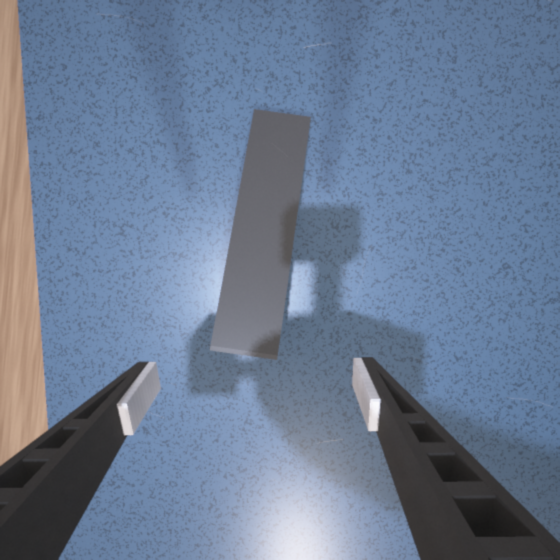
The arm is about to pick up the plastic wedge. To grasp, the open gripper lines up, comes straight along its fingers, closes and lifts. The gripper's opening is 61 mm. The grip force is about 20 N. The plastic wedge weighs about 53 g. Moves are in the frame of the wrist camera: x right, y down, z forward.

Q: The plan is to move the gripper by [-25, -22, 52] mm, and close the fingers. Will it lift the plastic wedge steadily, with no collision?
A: No

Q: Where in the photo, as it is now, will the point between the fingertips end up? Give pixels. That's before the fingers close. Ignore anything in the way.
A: [213, 293]

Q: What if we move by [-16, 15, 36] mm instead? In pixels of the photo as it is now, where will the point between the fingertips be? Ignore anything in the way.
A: [224, 380]

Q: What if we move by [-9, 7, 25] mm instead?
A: [237, 371]

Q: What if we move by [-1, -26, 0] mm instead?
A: [253, 289]

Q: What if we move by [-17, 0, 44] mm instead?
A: [227, 343]
